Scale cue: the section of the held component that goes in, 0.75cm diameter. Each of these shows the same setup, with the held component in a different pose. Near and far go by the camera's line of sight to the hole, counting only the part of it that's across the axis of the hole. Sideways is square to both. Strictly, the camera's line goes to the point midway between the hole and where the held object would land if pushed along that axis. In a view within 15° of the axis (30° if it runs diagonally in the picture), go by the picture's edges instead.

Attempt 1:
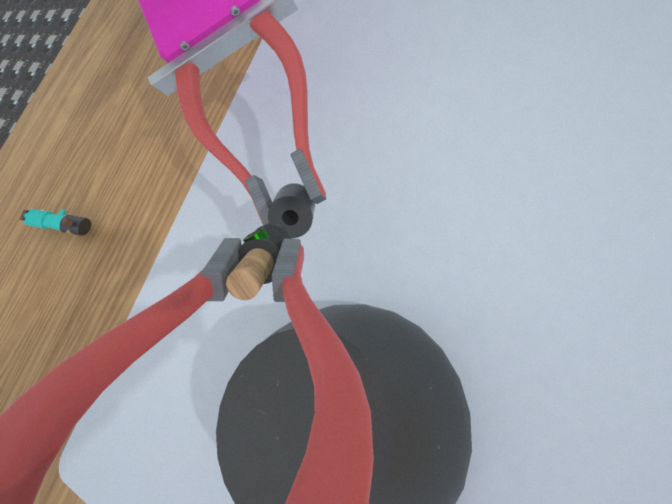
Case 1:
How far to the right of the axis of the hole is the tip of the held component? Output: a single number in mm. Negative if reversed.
-2.1

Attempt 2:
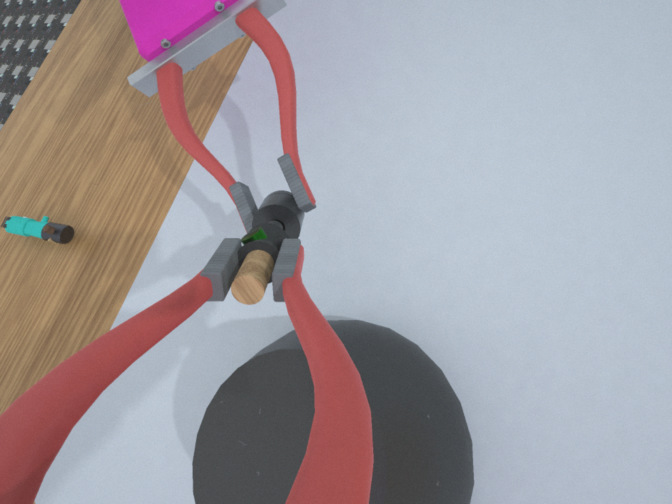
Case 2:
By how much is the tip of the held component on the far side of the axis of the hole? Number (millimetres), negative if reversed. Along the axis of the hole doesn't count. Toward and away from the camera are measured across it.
-1.4
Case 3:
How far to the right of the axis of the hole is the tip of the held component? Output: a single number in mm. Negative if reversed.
-0.6

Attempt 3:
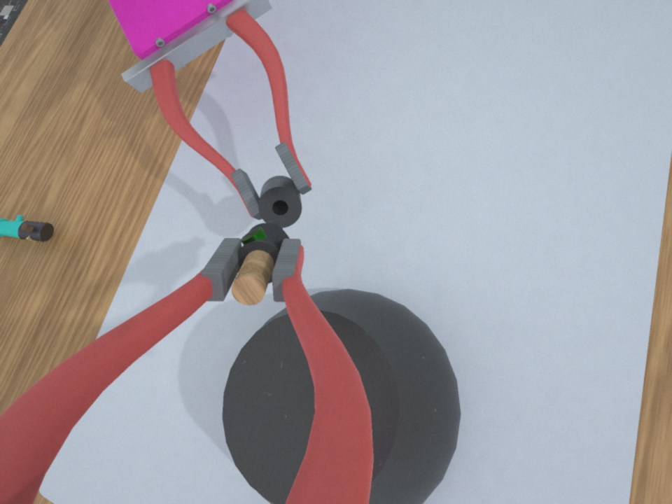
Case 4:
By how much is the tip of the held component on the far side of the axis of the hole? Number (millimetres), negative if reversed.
-0.5
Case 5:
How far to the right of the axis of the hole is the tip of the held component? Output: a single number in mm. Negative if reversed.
-2.4

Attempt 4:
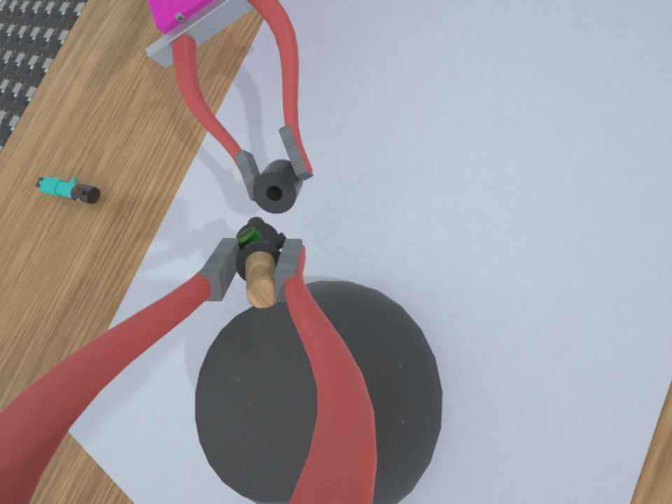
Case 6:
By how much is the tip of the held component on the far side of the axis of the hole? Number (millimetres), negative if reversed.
4.0

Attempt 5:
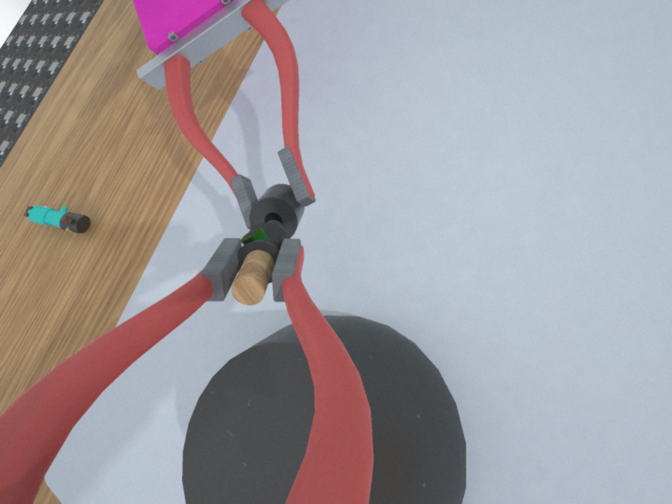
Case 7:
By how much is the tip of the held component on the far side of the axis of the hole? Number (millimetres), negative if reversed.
0.1
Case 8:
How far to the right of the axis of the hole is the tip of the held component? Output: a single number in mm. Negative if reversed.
1.8
